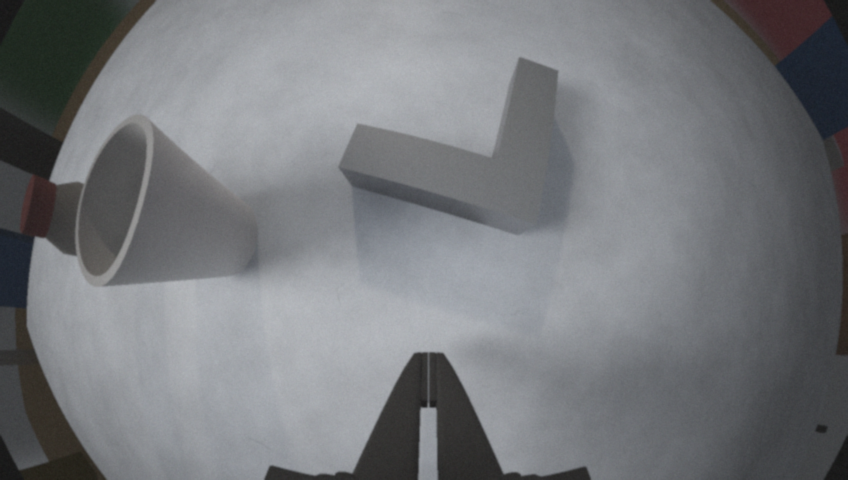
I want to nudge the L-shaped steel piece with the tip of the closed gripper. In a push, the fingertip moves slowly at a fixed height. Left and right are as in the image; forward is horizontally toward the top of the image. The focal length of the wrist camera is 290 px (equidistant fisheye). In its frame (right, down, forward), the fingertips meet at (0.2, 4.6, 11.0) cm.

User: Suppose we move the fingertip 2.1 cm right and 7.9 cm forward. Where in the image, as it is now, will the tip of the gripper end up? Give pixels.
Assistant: (475, 166)

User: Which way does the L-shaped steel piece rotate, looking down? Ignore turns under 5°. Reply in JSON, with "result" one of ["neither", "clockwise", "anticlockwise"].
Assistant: {"result": "neither"}

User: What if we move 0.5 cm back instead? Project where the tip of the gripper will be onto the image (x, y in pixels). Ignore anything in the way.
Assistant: (428, 366)

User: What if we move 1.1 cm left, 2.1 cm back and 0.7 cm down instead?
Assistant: (404, 396)

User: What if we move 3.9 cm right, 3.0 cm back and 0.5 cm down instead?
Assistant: (516, 413)

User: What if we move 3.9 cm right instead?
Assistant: (524, 351)
